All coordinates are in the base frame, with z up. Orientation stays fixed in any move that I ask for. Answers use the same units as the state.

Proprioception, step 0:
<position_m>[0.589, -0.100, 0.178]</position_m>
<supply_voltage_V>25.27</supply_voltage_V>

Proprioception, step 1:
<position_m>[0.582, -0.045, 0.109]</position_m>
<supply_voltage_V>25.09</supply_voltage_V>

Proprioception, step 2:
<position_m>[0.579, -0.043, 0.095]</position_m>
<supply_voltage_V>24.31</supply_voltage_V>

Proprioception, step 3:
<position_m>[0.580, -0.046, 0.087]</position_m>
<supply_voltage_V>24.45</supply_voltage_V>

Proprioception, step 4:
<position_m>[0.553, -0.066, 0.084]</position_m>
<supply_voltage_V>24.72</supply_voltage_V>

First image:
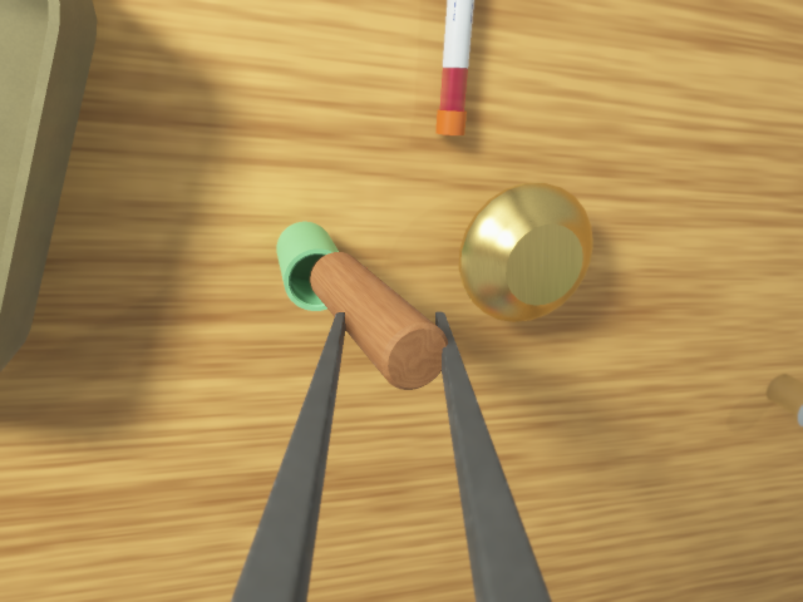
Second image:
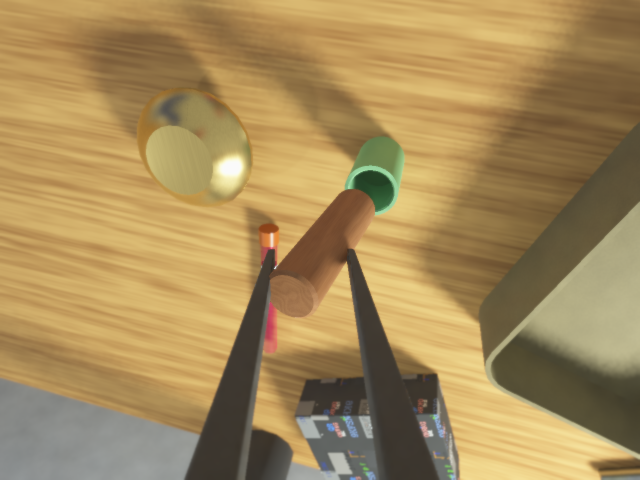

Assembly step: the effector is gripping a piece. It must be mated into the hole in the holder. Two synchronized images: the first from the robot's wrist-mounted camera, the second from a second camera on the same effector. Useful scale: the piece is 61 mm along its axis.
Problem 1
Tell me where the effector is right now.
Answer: [0.553, -0.066, 0.084]
